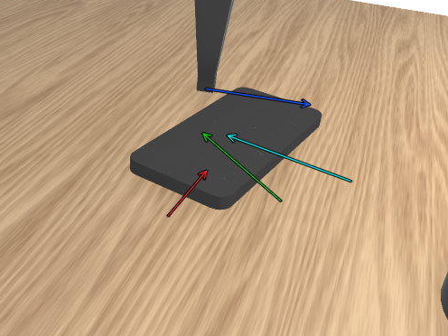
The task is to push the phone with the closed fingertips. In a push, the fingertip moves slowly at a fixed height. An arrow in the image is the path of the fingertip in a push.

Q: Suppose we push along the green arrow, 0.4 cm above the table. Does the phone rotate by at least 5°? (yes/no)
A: yes
